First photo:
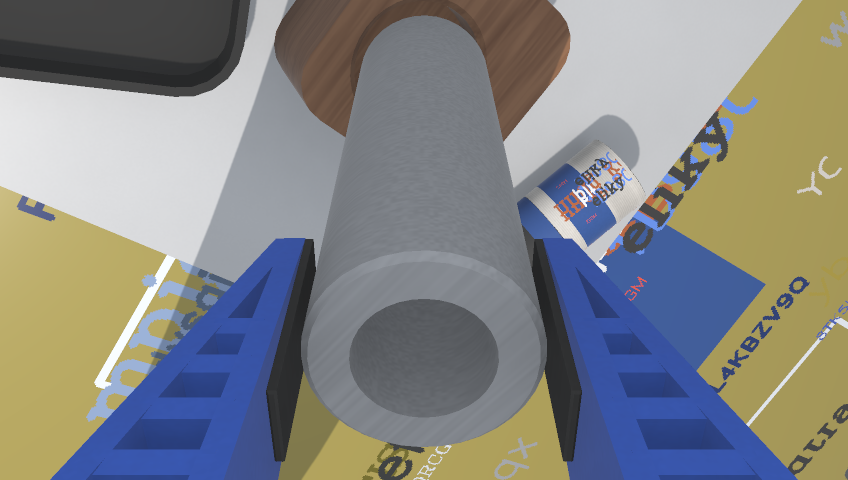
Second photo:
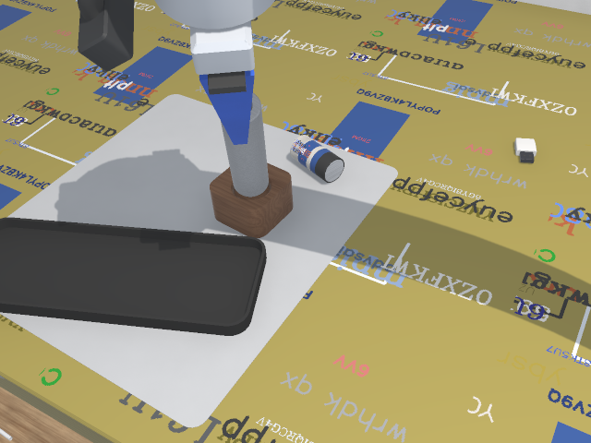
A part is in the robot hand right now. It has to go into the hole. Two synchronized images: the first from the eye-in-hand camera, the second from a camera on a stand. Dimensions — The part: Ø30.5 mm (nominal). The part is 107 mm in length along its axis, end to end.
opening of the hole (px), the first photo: (420, 70)
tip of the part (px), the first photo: (424, 79)
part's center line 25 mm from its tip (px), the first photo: (424, 117)
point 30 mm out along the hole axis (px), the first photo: (467, 110)
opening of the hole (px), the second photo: (251, 186)
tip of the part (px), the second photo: (250, 181)
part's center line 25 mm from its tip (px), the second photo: (248, 166)
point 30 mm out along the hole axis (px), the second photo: (248, 158)
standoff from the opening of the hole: 6.9 mm
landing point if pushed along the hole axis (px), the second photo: (251, 187)
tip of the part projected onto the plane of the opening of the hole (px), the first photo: (414, 71)
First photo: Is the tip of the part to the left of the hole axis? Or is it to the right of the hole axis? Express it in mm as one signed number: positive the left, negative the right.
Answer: 1.6
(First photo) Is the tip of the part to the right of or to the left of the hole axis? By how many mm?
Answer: 1.6 mm left
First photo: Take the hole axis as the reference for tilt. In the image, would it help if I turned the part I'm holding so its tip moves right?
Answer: No
